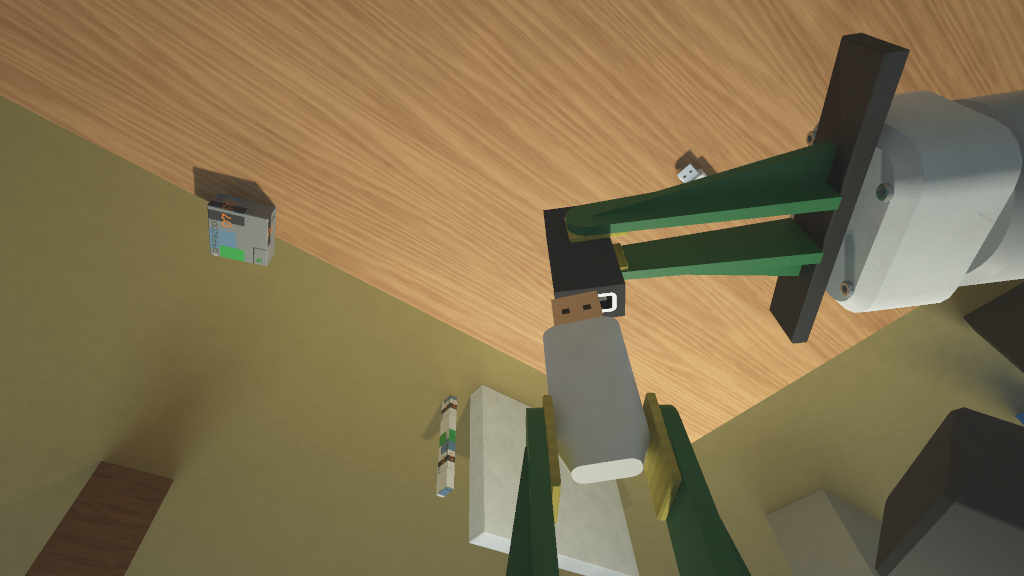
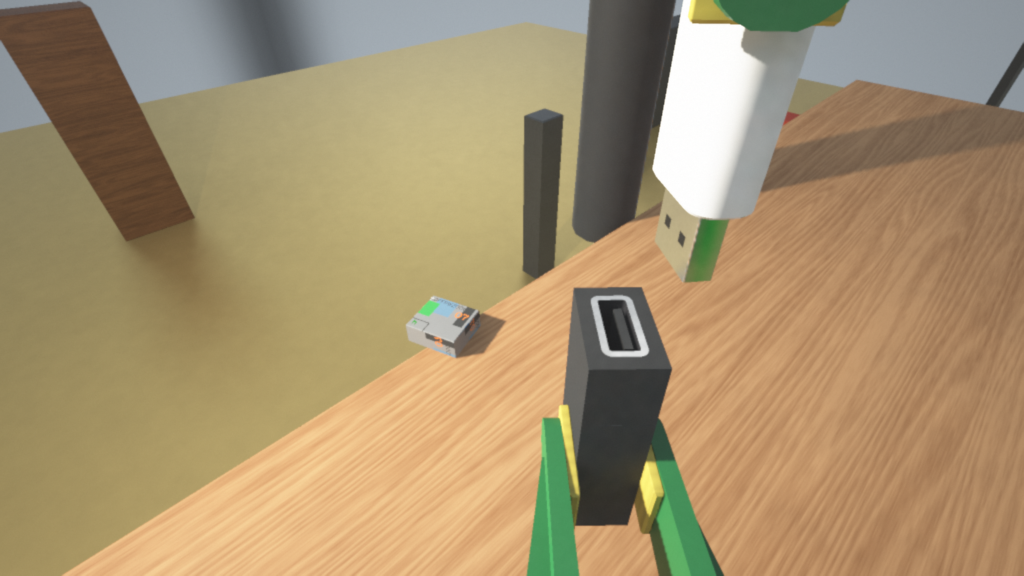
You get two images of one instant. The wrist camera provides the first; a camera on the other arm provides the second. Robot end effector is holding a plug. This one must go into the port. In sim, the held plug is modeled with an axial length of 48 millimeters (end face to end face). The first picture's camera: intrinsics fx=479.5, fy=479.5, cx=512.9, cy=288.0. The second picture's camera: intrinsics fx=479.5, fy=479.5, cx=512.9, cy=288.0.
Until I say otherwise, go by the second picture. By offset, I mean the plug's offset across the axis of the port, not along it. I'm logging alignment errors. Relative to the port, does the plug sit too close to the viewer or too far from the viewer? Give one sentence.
It sits too far from the viewer.
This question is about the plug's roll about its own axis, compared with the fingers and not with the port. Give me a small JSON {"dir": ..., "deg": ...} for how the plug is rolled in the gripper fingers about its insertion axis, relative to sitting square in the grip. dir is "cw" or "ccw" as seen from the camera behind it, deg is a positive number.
{"dir": "ccw", "deg": 14}
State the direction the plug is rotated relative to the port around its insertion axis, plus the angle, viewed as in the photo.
counterclockwise, 6°
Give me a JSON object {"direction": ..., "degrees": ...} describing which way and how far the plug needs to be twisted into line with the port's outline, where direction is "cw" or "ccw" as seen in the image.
{"direction": "cw", "degrees": 6}
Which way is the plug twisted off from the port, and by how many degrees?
Counterclockwise, 6°
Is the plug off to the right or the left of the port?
It's off to the right.
